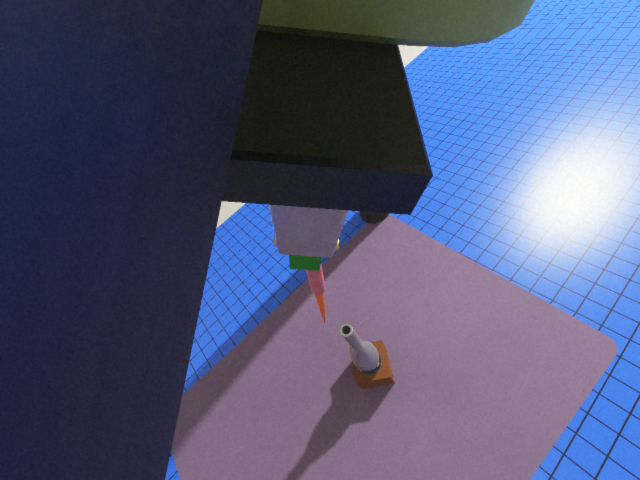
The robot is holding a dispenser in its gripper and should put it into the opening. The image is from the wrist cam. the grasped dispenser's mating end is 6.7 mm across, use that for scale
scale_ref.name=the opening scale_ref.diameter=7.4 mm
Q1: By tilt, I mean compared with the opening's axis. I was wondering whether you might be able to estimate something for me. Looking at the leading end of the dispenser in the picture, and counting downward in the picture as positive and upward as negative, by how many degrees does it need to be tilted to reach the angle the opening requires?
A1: -6°
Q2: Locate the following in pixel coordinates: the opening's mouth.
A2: [346, 330]
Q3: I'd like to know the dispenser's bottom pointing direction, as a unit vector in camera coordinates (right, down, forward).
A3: [0.11, 0.68, 0.72]
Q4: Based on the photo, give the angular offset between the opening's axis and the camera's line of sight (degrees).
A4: 23
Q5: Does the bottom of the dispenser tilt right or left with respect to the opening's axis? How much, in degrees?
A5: 12 deg left
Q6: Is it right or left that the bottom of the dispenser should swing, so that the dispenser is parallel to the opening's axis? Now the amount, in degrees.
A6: 12 deg right
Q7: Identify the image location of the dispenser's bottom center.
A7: [325, 322]
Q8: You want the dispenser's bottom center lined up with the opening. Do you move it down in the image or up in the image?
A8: down
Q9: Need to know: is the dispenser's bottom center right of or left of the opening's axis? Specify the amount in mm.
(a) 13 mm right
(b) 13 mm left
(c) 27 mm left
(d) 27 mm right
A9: b
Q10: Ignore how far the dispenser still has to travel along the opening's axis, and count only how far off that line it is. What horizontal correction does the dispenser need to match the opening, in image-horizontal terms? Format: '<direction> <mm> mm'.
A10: right 13 mm
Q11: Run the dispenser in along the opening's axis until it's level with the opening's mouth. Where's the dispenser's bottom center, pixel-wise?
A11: [331, 329]
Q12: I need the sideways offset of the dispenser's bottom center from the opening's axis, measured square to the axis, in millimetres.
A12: 13
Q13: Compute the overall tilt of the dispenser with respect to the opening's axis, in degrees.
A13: 13
